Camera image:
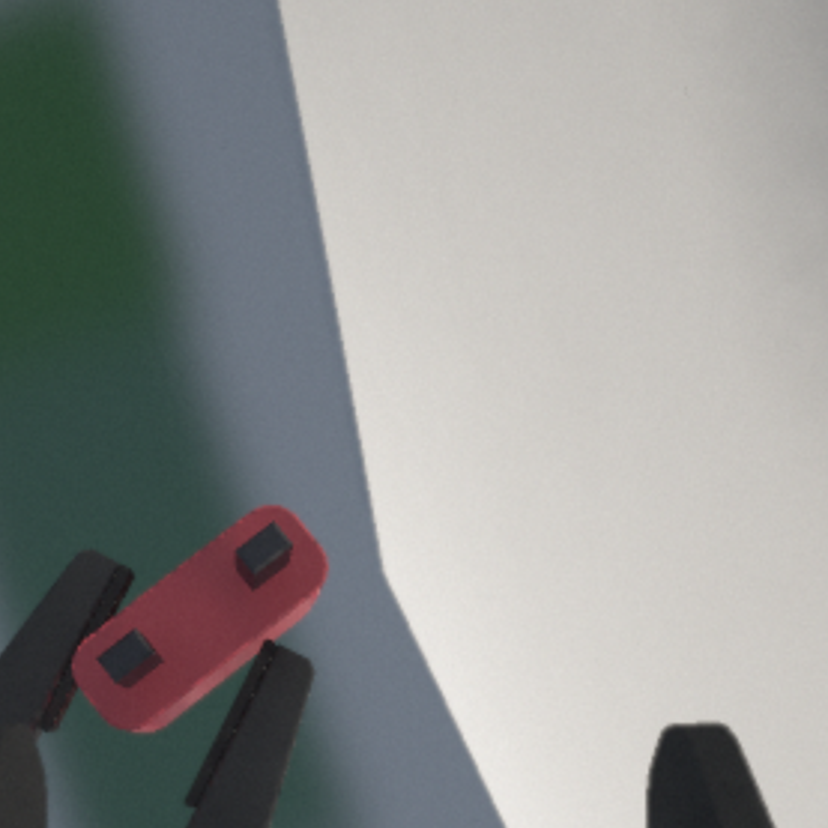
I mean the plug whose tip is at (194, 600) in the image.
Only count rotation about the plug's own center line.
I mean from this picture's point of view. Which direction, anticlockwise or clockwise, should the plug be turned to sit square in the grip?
Anticlockwise

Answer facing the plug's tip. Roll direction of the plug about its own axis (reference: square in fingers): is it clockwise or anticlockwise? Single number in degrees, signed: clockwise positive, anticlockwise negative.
25

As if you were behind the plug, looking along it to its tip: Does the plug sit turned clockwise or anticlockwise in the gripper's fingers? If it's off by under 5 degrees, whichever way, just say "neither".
Anticlockwise
